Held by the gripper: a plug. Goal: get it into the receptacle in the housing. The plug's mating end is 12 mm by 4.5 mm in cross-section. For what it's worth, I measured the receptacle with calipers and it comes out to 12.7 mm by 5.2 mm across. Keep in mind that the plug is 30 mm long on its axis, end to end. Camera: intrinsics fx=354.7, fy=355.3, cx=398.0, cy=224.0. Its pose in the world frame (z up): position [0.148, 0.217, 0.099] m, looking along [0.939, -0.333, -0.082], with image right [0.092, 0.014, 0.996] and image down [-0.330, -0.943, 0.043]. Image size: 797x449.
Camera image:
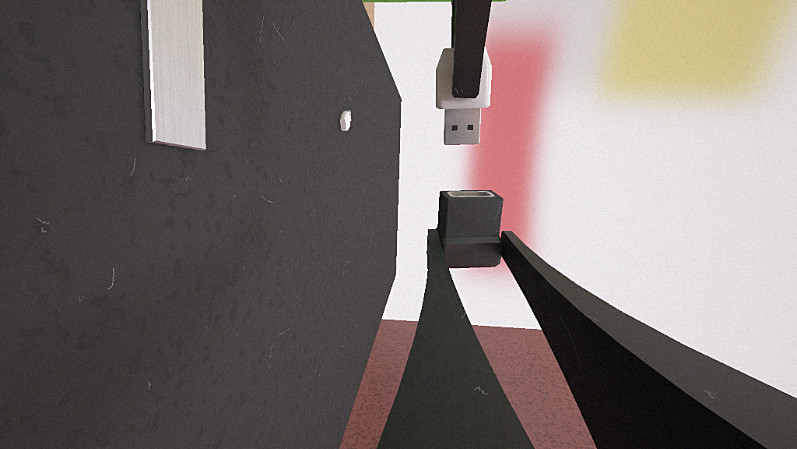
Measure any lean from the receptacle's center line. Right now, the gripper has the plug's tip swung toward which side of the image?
Right
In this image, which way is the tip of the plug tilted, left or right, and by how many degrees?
Right, 3 degrees
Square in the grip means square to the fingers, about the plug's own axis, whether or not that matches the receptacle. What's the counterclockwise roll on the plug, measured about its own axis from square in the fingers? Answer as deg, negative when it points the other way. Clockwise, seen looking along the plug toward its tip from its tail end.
0
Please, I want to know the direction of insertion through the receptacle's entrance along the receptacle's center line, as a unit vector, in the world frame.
[0.00, -1.00, 0.00]
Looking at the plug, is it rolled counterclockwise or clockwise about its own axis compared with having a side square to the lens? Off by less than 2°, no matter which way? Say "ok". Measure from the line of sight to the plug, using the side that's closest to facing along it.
Counterclockwise
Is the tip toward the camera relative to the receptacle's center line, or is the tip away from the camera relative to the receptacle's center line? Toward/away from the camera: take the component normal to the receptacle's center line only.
Away
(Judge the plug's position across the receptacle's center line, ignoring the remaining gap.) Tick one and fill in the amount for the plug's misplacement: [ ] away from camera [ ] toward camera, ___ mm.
Away from camera, 13.0 mm
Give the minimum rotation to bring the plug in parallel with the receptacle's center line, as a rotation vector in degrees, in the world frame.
[3, 0, -2]
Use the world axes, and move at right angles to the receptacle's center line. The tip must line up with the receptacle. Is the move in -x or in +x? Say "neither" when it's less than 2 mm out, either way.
-x
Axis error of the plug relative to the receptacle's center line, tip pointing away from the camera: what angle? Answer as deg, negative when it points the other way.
2
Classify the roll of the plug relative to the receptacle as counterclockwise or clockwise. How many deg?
Clockwise, 10°
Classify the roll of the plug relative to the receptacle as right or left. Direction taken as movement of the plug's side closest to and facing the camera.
Left
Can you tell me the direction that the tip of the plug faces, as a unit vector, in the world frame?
[0.03, -1.00, 0.05]
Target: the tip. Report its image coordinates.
[461, 143]
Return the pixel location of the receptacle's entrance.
[470, 194]
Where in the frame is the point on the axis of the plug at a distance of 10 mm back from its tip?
[462, 114]
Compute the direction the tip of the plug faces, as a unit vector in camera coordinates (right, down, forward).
[0.03, 0.93, 0.36]
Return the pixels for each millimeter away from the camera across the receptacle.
0.7
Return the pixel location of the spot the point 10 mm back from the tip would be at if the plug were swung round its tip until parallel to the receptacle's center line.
[463, 113]
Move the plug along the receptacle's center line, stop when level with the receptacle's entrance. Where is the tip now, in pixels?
[458, 184]
